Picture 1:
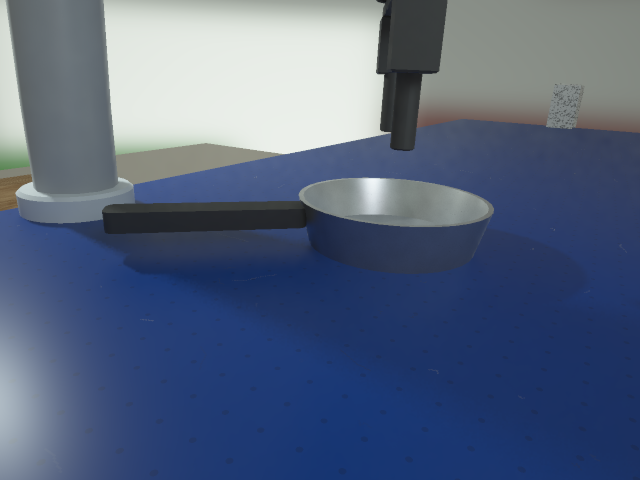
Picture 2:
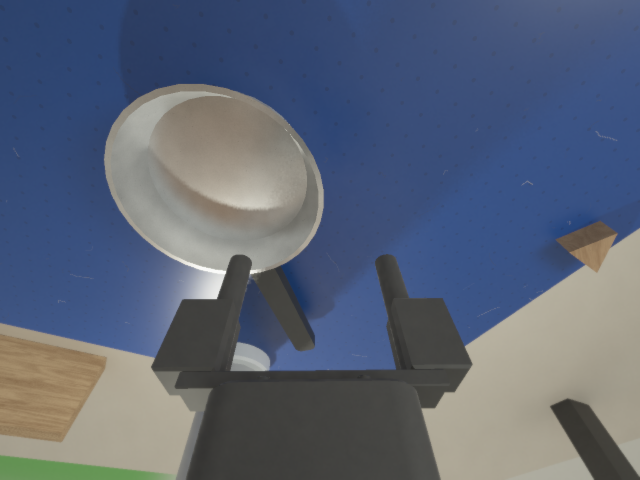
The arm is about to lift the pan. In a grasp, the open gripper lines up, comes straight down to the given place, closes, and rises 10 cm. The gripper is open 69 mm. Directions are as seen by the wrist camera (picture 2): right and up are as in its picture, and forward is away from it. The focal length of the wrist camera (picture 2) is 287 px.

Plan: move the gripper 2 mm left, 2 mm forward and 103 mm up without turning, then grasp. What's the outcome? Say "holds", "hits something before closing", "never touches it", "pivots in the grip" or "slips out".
hits something before closing

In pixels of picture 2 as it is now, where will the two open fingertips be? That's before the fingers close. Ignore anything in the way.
[250, 80] and [371, 82]

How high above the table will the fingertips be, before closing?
19 mm
